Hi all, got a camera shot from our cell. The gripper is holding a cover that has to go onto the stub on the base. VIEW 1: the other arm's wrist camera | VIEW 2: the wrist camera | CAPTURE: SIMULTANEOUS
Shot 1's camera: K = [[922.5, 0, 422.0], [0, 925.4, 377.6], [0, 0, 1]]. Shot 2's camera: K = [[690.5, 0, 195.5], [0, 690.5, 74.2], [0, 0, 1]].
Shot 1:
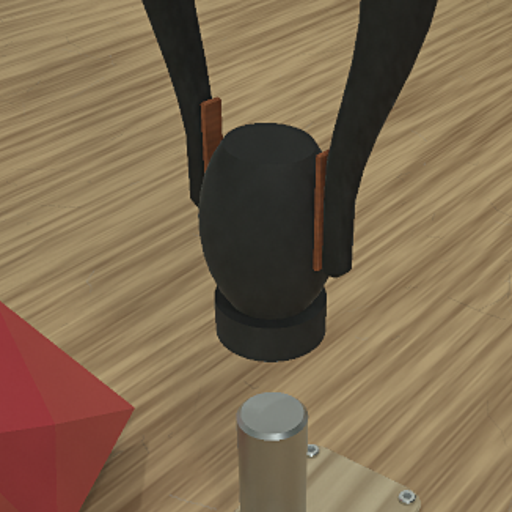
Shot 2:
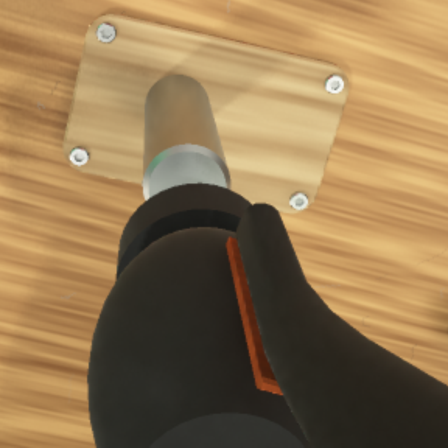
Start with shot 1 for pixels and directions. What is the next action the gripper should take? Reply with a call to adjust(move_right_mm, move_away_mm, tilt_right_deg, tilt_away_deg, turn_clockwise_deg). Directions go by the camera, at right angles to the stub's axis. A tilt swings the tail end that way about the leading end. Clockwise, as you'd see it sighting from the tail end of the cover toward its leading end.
adjust(0.1, -0.1, 0, 0, 0)
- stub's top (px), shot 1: (272, 412)
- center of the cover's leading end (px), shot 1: (271, 328)
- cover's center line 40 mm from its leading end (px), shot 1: (270, 178)
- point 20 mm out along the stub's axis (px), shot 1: (271, 352)
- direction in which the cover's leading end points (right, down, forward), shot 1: [-0.10, 0.76, 0.64]
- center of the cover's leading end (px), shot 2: (195, 253)
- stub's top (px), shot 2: (187, 188)
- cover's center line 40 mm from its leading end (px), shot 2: (216, 430)
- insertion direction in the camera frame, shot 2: [-0.06, -0.25, 0.97]
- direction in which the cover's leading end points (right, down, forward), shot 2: [-0.06, -0.26, 0.96]
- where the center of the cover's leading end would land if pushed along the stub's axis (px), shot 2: (187, 187)
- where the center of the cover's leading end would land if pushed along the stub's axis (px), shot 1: (272, 412)
